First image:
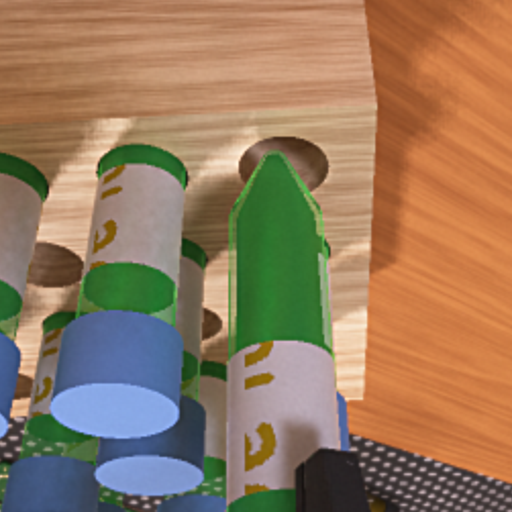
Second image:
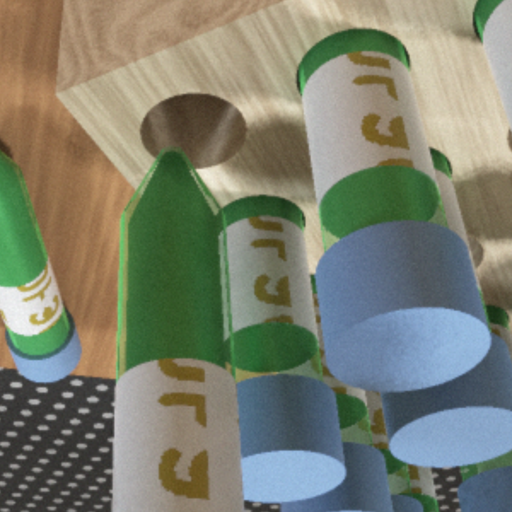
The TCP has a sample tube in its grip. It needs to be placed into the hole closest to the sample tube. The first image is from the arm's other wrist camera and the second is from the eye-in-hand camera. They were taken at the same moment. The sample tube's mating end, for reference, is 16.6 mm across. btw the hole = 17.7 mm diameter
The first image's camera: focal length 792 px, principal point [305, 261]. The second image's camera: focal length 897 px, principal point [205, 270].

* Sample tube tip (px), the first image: [274, 157]
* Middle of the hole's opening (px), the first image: [283, 168]
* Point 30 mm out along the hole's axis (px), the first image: [286, 296]
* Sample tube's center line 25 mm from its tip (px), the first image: [277, 264]
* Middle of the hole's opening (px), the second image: [193, 133]
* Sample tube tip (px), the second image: [171, 154]
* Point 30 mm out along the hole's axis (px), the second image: [199, 280]
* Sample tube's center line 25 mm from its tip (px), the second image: [174, 274]
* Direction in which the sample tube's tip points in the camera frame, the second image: [-0.03, -0.80, 0.60]
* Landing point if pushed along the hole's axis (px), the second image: [171, 148]
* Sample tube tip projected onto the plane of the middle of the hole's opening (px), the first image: [274, 151]
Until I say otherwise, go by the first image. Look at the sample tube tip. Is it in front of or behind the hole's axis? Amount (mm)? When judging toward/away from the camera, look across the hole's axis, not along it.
4.8 mm in front
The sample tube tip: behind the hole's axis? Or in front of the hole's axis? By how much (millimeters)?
4.8 mm in front
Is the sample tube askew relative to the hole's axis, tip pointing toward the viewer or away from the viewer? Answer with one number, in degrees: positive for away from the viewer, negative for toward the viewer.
0
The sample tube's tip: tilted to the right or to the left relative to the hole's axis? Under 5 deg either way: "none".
none
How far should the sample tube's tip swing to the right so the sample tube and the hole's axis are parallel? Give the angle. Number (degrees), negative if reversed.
+1
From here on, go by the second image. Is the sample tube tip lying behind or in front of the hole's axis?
Behind
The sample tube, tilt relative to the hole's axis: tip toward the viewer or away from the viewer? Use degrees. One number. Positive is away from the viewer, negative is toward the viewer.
+1
